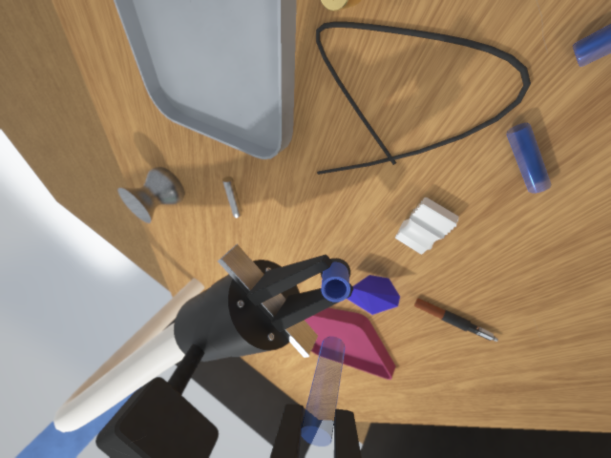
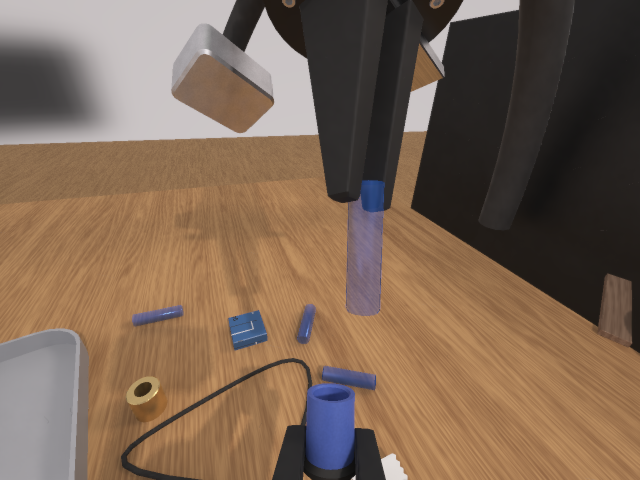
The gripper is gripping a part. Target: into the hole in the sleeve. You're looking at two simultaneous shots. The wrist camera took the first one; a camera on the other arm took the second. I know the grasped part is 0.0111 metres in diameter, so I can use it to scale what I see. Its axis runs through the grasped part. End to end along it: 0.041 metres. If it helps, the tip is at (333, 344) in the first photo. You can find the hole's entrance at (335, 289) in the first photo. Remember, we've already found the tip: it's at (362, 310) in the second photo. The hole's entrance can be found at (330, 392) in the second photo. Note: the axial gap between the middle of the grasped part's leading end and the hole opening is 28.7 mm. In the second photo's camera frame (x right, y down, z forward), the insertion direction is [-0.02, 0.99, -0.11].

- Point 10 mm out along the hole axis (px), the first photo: (335, 299)
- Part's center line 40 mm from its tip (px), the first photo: (316, 433)
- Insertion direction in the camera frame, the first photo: [0.10, -0.31, 0.95]
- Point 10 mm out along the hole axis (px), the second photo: (331, 362)
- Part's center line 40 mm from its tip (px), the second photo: (366, 185)
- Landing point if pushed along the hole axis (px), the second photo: (362, 404)
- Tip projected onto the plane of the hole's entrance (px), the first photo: (333, 309)

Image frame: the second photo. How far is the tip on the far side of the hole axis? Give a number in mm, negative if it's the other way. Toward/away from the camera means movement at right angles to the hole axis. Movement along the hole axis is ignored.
-8

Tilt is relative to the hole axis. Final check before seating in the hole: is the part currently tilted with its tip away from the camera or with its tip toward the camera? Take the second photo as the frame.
It is tilted with its tip 10.7° away from the camera.
